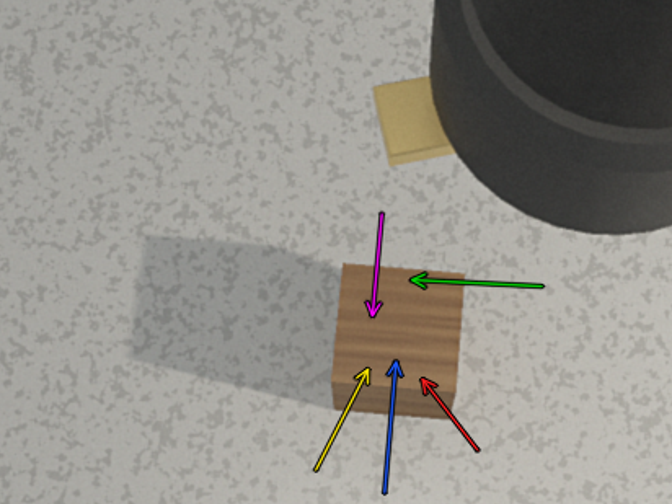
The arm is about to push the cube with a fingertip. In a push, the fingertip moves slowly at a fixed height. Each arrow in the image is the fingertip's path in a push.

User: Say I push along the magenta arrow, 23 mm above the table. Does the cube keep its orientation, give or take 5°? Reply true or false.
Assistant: false
